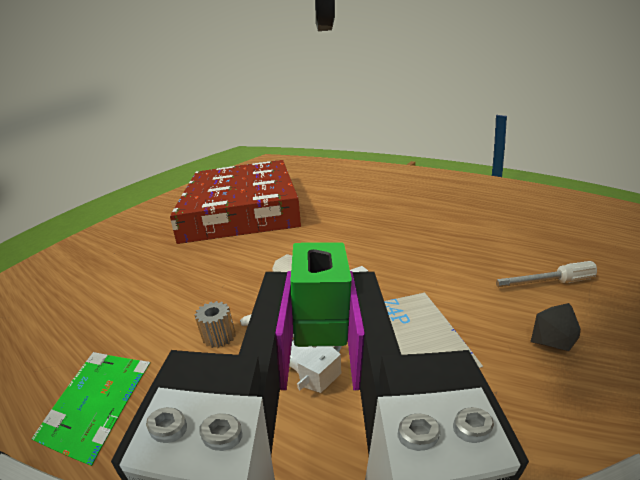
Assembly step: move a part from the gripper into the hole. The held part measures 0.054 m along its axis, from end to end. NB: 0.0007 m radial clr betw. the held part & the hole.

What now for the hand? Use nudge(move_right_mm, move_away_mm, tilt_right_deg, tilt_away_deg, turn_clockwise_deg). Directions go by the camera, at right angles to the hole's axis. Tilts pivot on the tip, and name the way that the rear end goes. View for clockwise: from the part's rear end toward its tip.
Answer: nudge(-1.0, 2.1, 1, -2, -2)
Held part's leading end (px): (325, 28)
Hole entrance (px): (319, 260)
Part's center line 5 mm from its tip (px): (324, 8)
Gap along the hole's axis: 6.18 cm
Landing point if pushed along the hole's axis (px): (323, 264)
